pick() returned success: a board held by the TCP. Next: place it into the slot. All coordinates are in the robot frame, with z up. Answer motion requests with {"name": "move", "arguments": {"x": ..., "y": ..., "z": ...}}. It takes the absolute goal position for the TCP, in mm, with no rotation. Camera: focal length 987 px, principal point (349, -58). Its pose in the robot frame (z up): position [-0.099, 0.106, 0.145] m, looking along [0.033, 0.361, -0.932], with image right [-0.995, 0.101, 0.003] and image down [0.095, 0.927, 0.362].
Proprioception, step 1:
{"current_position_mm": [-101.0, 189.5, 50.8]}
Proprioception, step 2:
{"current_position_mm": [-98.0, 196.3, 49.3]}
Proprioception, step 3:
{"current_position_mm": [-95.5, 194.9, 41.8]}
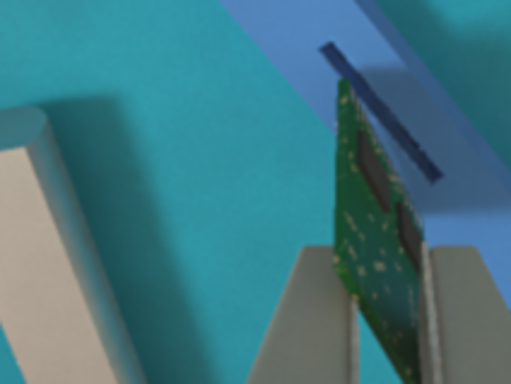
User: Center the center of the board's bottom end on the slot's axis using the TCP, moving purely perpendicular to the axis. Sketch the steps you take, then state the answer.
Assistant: Now at [-95.5, 194.9, 41.8]
Move by [-0.8, -5.5, 0.0]
x: -95.5 - 0.8 = -96.3
y: 194.9 - 5.5 = 189.4
z: 41.8 + 0.0 = 41.8
Answer: {"name": "move", "arguments": {"x": -96.3, "y": 189.4, "z": 41.8}}

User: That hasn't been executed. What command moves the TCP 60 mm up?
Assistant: {"name": "move", "arguments": {"x": -95.5, "y": 194.9, "z": 101.8}}
